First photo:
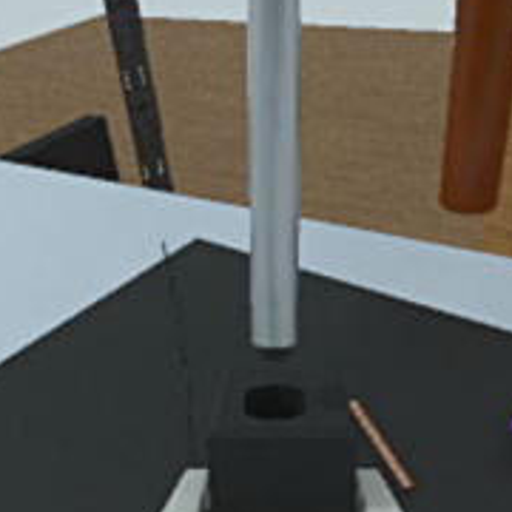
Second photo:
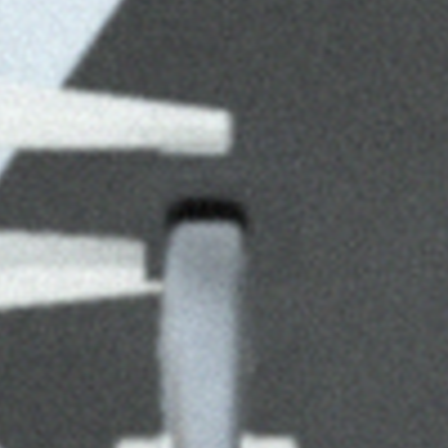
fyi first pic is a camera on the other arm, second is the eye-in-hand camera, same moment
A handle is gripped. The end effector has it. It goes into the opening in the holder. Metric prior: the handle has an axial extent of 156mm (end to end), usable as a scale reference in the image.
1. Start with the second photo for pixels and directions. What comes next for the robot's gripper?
It's lined up and straight, so push it straight in.
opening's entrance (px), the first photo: (275, 401)
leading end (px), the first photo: (275, 355)
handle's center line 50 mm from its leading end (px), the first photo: (274, 75)
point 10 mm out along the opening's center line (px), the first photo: (275, 352)
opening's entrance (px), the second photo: (206, 223)
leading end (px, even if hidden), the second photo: (206, 237)
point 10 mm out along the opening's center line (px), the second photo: (206, 238)
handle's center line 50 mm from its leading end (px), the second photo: (206, 330)
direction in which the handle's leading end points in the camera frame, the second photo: [-0.05, -0.35, 0.94]
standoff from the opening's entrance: 9.3 mm
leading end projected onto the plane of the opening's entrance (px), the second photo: (206, 223)
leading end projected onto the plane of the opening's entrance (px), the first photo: (275, 401)
